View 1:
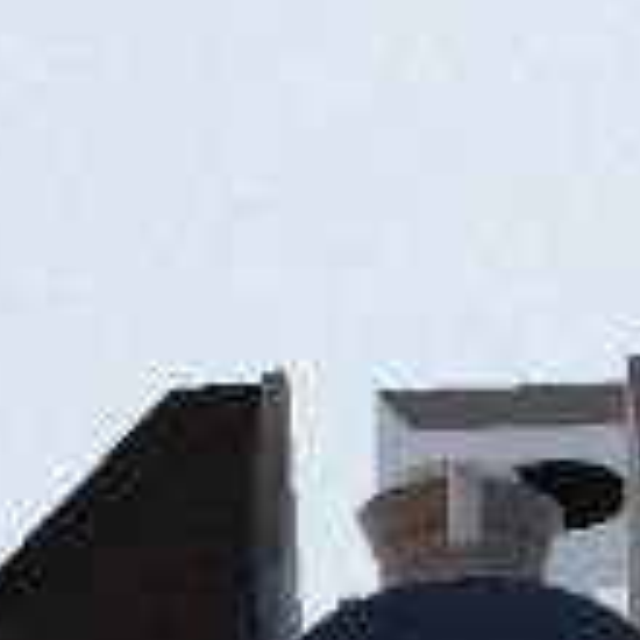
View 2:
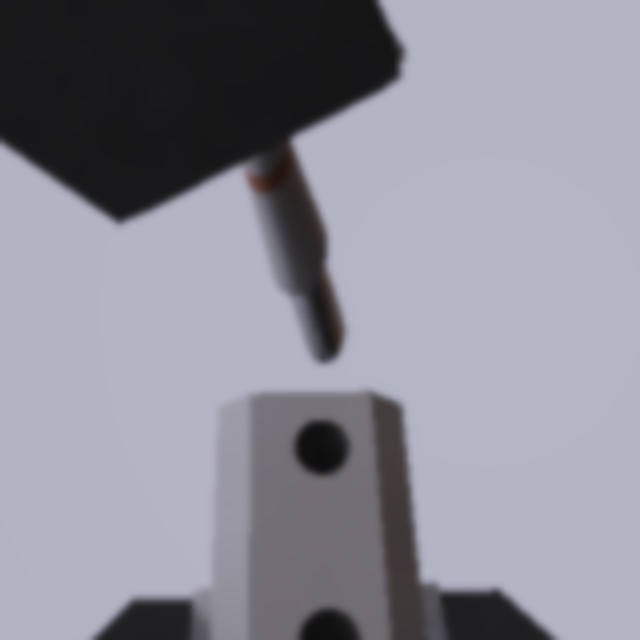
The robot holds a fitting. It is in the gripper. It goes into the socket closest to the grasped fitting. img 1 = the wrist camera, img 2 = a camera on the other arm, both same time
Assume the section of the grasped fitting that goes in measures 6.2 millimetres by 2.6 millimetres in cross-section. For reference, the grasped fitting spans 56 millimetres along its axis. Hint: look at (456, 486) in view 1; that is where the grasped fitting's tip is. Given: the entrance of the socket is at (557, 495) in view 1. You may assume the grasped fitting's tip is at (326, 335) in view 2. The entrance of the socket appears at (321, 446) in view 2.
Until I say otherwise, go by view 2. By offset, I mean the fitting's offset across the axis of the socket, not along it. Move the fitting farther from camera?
No

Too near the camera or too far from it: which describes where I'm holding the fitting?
Too far from it.

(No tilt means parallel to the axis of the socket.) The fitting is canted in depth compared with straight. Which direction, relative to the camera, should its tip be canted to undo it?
Toward the camera

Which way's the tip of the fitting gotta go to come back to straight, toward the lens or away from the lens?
Toward

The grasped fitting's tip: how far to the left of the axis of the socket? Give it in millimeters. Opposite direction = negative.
-0.3

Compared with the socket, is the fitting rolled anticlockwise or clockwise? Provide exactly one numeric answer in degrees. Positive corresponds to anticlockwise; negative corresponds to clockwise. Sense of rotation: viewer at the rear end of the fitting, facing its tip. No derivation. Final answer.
-1.9

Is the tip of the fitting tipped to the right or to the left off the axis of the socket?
right

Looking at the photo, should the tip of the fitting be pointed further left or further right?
It should be pointed further left.

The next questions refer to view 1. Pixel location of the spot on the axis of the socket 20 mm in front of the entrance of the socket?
(493, 483)

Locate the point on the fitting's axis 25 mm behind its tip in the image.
(467, 620)

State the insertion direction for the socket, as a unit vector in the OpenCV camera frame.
[0.11, 0.17, 0.98]

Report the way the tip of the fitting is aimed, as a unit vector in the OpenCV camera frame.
[-0.07, -0.07, 0.99]

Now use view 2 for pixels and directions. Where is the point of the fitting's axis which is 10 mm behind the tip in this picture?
(284, 207)

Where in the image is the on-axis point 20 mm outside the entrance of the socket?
(318, 148)

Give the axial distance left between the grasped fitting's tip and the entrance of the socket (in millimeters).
5.7 mm

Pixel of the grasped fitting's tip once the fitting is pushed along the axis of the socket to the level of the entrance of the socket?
(326, 415)

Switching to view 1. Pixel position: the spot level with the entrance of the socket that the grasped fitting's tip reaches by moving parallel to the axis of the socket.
(476, 489)
